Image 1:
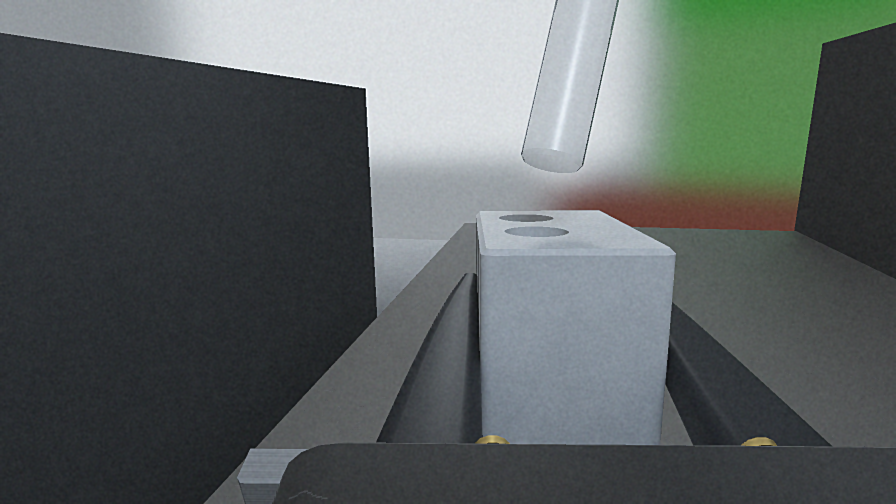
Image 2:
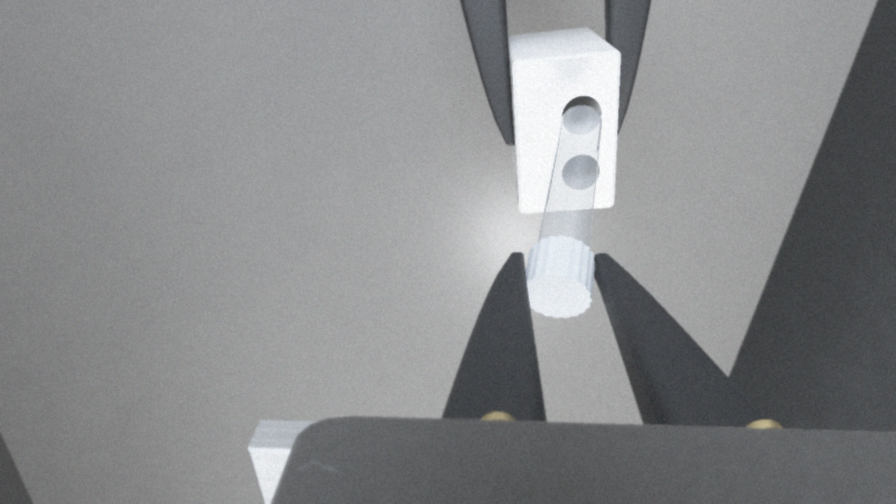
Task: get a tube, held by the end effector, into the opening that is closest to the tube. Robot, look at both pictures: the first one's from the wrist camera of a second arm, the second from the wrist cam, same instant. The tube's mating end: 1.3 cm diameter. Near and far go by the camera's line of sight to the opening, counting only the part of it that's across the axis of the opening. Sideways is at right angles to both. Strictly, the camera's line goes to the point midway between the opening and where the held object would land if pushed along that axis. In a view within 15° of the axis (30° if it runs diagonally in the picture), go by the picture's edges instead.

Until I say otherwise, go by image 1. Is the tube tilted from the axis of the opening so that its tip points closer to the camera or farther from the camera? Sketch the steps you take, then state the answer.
If it were straight, the tube would be seen about 88° from end-on
It's seen about 106° from end-on
Its rear end leans 106 - 88 = 18° farther from the camera, so its tip points closer to the camera
Final answer: Closer
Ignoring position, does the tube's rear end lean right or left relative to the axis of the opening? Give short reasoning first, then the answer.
Tip at (550, 163)
30 mm back along its center line: (580, 28)
If it were straight, that would be at (555, 8)
The difference has a component of 27.8 px right
At about 5.03 px/mm, that's 27.8 / 5.03 = 5.5 mm
Its rear end leans asin(5.5 / 30) = 11° that way, so its tip points left
Final answer: Right
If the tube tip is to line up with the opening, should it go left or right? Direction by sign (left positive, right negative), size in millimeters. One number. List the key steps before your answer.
Tip at (550, 163), opening at (536, 231)
Gap along the axis ≈ 14.5 mm
Pushed straight in, it lands at (548, 233)
Its miss has a component of 12.3 px right
Scale that way ≈ 4.72 px/mm
Offset = 12.3 / 4.72 = 2.6 mm
Final answer: 2.6
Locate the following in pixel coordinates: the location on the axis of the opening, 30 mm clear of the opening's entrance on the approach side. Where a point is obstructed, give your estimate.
(540, 87)
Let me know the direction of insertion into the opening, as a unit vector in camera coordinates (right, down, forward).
[0.01, 0.98, 0.21]
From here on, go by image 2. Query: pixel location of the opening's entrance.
(581, 115)
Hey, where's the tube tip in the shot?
(581, 121)
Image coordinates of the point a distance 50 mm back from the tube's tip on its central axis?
(565, 229)
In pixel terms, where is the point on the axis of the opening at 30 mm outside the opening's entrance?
(597, 142)
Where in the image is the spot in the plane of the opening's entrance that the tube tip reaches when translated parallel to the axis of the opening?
(574, 109)
